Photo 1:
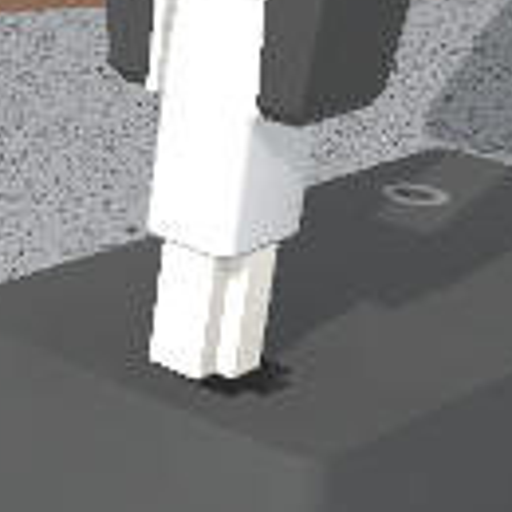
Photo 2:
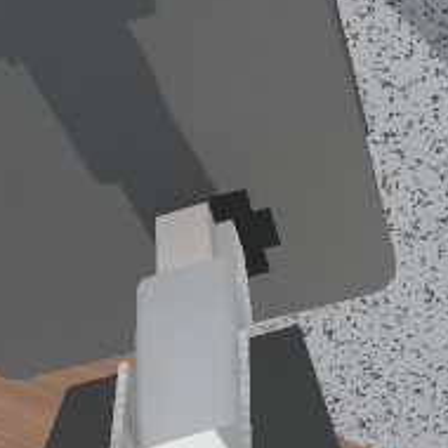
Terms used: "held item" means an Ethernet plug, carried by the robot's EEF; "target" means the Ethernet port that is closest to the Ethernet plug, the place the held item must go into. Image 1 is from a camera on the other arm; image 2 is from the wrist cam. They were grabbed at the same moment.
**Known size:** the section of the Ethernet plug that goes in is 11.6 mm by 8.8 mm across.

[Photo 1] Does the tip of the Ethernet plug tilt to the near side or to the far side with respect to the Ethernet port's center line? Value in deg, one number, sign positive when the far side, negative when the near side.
2

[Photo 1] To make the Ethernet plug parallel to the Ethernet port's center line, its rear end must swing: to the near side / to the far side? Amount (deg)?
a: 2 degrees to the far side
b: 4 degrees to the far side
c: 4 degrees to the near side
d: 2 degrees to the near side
a

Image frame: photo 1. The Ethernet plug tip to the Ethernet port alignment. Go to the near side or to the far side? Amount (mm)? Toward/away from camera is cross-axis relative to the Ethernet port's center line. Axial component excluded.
near side, 2.6 mm

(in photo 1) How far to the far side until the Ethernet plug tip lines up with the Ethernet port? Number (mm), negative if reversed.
-2.6

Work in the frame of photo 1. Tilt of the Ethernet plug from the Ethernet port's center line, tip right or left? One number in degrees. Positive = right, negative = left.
-1

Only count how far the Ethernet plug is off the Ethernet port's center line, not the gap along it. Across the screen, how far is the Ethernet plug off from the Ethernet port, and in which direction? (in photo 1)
3.7 mm to the left

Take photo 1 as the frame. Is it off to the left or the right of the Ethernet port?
left

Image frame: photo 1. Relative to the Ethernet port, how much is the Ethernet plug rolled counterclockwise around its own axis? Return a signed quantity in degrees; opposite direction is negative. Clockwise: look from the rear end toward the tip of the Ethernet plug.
2
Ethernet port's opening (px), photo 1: (237, 373)
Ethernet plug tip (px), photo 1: (204, 357)
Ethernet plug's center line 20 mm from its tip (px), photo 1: (228, 189)
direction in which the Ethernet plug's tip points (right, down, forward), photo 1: [-0.06, 0.93, 0.37]
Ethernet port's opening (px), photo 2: (230, 237)
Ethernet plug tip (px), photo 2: (195, 247)
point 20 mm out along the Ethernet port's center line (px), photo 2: (233, 333)
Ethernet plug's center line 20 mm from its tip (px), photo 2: (201, 345)
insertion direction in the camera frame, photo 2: [-0.01, -0.29, 0.96]
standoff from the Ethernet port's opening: 0.4 mm
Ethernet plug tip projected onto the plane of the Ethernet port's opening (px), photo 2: (195, 246)
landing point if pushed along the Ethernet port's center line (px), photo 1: (204, 360)

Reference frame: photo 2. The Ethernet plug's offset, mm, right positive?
-4.4 mm

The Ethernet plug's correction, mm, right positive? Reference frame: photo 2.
4.4 mm
